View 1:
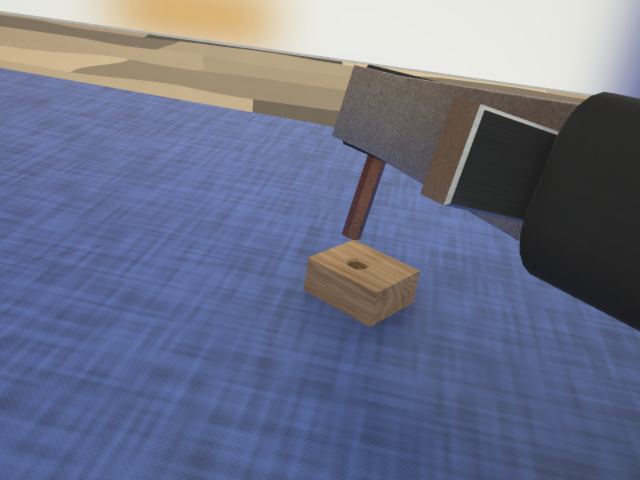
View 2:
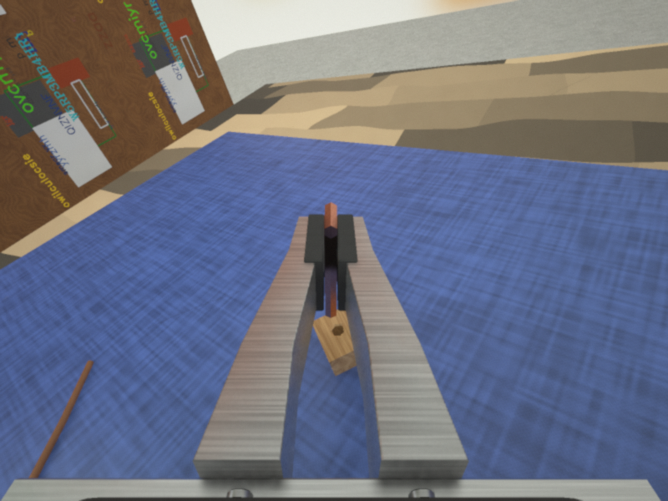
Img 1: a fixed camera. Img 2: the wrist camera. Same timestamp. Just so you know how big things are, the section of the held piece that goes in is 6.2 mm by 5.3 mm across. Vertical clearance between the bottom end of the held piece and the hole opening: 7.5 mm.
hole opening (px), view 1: (357, 263)
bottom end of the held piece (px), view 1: (350, 237)
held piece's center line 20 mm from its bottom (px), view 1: (370, 176)
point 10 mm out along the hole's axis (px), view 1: (362, 235)
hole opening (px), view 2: (337, 329)
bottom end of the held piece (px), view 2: (330, 314)
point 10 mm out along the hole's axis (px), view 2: (332, 316)
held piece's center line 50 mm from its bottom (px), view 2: (330, 225)
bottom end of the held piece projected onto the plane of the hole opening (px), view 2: (334, 323)
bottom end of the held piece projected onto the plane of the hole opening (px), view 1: (347, 258)

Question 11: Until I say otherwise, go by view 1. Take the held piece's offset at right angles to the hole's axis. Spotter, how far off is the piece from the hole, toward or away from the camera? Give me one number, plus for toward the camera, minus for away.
-2.4 mm

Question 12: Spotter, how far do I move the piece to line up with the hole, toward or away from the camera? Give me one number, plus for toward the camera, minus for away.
+2.4 mm

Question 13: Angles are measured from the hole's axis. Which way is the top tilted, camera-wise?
Away from the camera.

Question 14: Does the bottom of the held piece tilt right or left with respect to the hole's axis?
left

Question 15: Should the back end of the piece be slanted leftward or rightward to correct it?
It should be slanted leftward.

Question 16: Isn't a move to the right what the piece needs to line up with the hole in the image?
Yes

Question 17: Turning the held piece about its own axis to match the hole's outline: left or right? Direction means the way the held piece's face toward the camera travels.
right
